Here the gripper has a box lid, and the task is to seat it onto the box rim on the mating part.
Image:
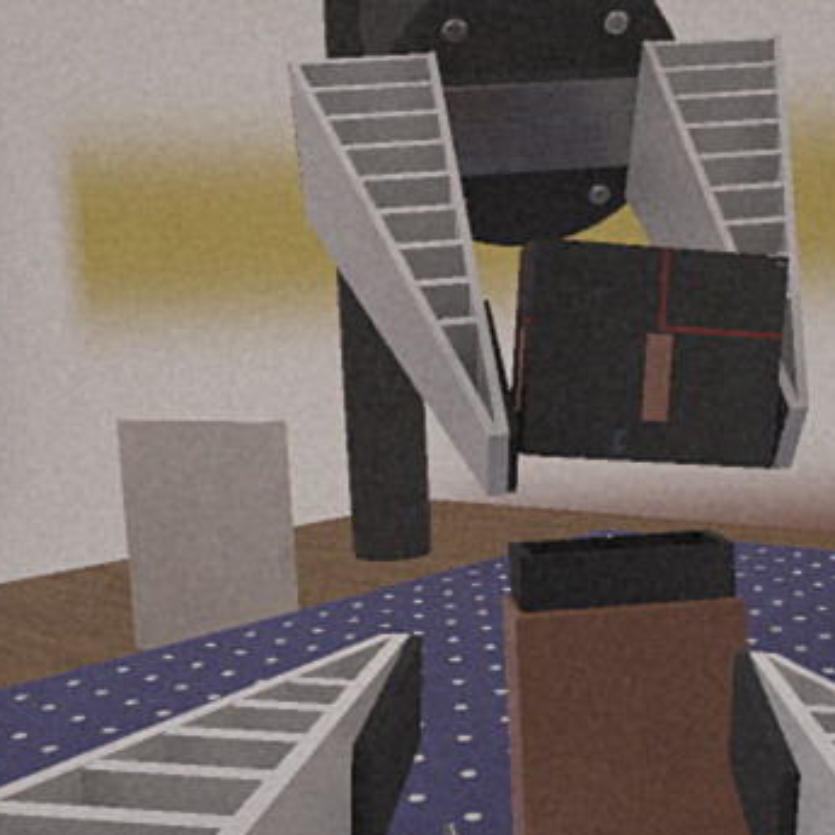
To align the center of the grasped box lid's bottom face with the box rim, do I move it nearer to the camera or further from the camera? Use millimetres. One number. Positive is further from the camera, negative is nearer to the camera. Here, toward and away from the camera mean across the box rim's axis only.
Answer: 2.2
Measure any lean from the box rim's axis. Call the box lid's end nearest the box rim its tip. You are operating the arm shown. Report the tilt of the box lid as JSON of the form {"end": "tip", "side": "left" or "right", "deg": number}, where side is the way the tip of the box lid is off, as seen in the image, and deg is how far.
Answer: {"end": "tip", "side": "left", "deg": 6}
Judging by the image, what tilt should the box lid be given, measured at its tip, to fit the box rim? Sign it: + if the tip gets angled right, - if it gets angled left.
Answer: 6°
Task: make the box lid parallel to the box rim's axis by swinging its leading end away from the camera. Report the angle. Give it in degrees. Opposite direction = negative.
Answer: 3
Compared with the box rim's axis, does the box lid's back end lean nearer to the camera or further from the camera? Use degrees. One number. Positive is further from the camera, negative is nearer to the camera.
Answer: 3
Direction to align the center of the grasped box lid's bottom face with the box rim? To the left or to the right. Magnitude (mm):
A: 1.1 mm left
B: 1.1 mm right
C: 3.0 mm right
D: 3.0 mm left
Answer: D
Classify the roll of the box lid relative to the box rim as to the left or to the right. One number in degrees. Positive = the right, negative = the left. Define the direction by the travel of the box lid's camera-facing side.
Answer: 0
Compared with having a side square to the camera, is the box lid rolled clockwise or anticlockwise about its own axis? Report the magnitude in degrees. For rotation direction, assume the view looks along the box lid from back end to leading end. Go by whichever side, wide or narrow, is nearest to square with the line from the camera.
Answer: Anticlockwise, 14°
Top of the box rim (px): (618, 542)
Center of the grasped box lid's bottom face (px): (634, 458)
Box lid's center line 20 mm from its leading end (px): (644, 330)
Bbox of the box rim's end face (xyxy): [508, 529, 734, 557]
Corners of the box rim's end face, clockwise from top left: (508, 542), (708, 529), (734, 542), (519, 557)
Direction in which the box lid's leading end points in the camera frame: [-0.06, 1.00, 0.08]
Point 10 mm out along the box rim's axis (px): (616, 480)
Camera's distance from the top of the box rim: 18.2 cm
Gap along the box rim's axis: 13.7 mm
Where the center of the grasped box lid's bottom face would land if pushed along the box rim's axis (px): (637, 544)
